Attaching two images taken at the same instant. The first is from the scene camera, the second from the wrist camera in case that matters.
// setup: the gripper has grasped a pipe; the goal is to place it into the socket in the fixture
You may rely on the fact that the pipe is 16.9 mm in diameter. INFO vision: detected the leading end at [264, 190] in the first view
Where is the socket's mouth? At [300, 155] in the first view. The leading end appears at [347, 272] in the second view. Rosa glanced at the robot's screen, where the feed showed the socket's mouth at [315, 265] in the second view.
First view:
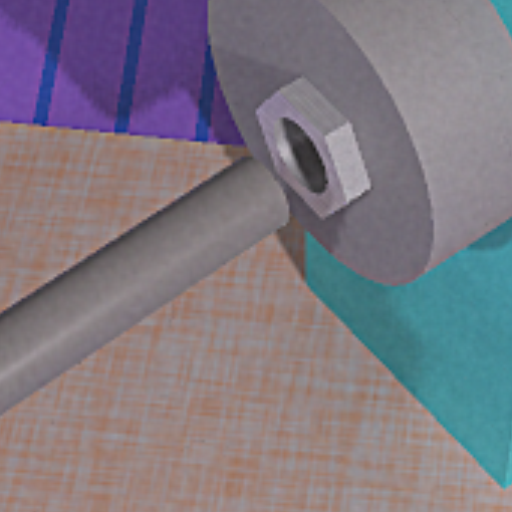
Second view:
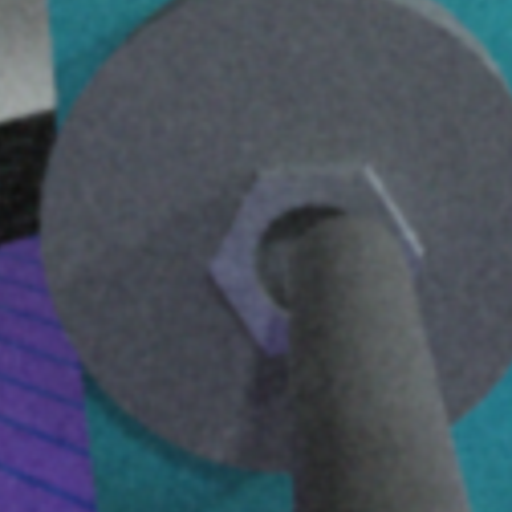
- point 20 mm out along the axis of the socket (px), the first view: [225, 200]
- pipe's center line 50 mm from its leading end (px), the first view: [68, 319]
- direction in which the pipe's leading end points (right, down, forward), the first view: [0.71, -0.47, 0.52]
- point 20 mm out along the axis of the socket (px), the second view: [312, 310]
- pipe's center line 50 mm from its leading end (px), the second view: [367, 418]
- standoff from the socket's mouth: 13.4 mm
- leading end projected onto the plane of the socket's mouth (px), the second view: [347, 245]
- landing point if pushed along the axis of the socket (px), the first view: [314, 160]
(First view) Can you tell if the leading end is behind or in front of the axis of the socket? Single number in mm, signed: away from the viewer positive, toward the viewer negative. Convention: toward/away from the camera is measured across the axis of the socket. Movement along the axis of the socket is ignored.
-5.1
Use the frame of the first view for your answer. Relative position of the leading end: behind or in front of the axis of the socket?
in front
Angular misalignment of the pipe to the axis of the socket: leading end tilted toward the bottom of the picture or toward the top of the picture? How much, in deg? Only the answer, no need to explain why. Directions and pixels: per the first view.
up, 2.4°
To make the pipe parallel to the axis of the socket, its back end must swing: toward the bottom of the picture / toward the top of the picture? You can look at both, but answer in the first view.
up
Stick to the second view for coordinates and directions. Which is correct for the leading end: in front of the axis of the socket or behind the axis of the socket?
in front
